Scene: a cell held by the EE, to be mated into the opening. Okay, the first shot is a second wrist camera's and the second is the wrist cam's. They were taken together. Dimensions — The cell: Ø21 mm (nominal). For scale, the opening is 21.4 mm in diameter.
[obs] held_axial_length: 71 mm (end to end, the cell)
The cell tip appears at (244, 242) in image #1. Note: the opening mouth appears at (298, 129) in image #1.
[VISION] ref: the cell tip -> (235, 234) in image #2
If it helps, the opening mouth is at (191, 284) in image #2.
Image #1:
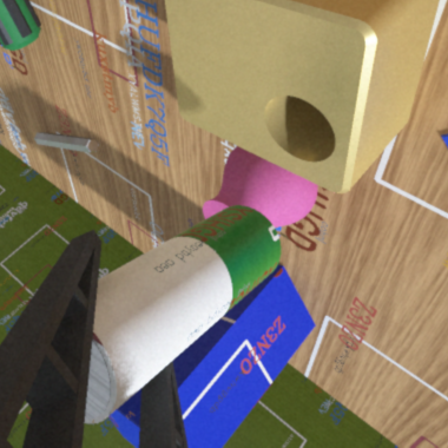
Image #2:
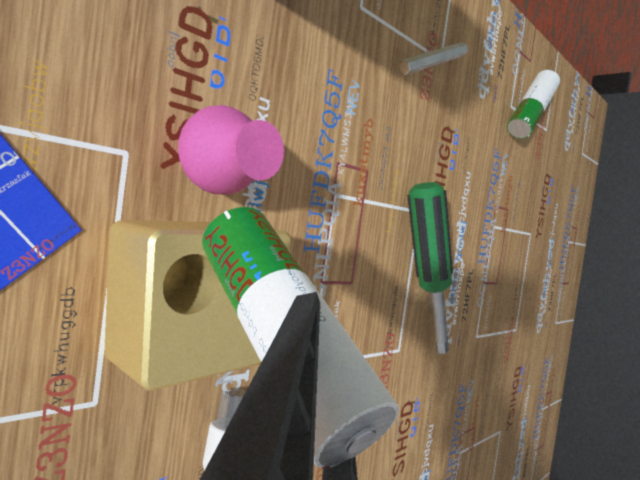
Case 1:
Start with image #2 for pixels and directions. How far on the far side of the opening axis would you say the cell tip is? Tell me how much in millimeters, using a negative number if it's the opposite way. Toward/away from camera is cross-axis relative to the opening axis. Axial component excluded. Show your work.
Image #2: tip at (235, 234), opening at (191, 284)
Image #1: tip at (244, 242), opening at (298, 129)
Let g be the gap along the axis, d the offset away from image #2's camera, and s the offset downward in image #2
s ≈ -19.3 mm
In image #2 it looks 6.0 mm out along the axis: 0.53 g + 0.84 d + 0.09 s = 6.0
In image #1 it looks 31.5 mm out along the axis: 0.77 g + 0.13 d - 0.63 s = 31.5
Solving: g = 26.4 mm, d = -7.4 mm
=> -7.4

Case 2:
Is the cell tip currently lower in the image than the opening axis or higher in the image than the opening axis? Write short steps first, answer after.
Tip at (235, 234), opening at (191, 284)
Gap along the axis ≈ 26.5 mm
Pushed straight in, it lands at (191, 225)
Its miss has a component of 56.2 px up in the image
Scale that way ≈ 2.91 px/mm
Offset = 56.2 / 2.91 = 19.3 mm
=> Higher

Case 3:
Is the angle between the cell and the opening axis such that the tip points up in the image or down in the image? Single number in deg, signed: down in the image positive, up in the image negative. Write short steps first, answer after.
Tip at (235, 234)
50 mm back along its center line: (313, 362)
If it were straight, that would be at (360, 260)
The difference has a component of 112.2 px down in the image
At about 4.36 px/mm, that's 112.2 / 4.36 = 25.7 mm
Its tail end leans asin(25.7 / 50) = 31° that way, so its tip points up in the image
=> -31
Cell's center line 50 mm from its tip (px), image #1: (135, 319)
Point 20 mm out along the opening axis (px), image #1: (253, 174)
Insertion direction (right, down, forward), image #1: [0.69, -0.59, 0.42]
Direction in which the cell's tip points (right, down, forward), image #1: [0.61, -0.19, 0.77]
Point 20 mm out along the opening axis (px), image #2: (223, 296)
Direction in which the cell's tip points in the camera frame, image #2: [-0.49, -0.61, 0.63]
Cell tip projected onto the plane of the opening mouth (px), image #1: (299, 183)
